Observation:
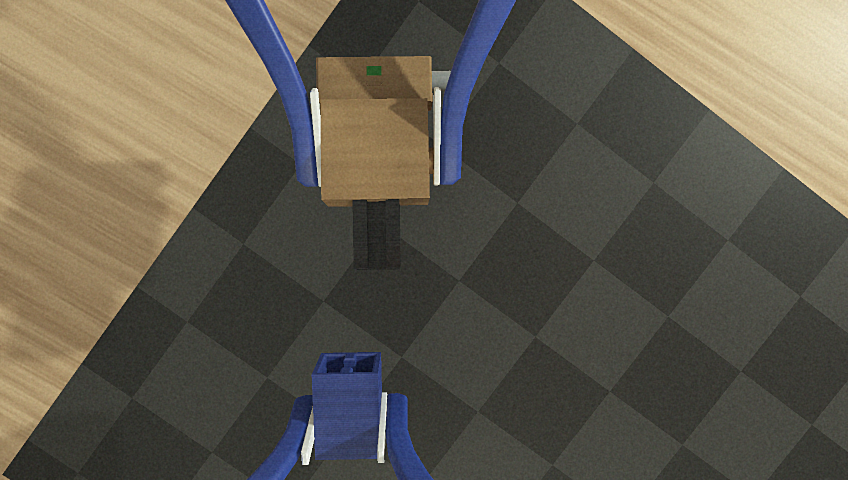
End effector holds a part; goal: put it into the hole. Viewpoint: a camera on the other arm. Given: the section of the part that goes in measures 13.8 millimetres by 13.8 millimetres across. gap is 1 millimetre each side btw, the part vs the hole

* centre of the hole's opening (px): (348, 362)
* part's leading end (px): (378, 269)
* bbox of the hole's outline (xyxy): [319, 353, 374, 372]
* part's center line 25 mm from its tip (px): (376, 187)
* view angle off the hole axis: 71°
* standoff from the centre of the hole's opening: 29.3 mm
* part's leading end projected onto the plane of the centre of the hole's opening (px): (380, 361)

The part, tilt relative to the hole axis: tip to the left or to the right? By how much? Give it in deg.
1° left

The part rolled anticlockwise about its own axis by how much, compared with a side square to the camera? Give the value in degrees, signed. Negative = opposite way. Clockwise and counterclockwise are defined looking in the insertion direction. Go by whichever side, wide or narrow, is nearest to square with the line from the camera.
-3

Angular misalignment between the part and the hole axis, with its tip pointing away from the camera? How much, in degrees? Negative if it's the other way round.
-12

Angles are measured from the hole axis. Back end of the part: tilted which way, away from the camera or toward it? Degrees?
Away from the camera, 12°
